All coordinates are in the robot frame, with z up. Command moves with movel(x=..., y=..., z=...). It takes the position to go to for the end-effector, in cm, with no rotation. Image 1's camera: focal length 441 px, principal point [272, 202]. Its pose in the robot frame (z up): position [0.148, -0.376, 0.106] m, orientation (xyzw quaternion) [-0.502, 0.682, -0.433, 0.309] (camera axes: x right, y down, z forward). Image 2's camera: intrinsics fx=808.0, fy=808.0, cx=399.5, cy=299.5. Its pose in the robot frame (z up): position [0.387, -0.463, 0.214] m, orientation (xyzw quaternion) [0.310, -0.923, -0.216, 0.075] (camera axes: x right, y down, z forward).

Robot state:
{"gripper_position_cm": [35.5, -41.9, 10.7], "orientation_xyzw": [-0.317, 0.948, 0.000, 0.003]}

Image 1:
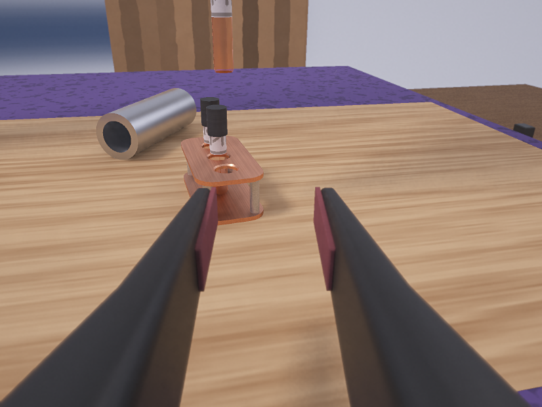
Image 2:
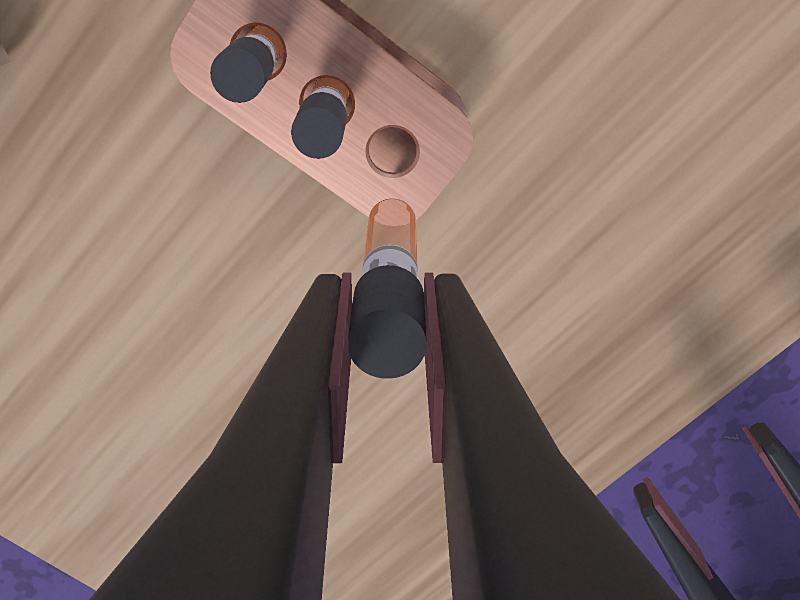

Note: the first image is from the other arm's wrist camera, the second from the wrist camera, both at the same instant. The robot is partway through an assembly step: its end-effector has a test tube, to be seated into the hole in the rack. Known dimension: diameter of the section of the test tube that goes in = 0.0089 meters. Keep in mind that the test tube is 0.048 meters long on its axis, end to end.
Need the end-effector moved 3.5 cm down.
movel(x=35.5, y=-41.9, z=7.2)
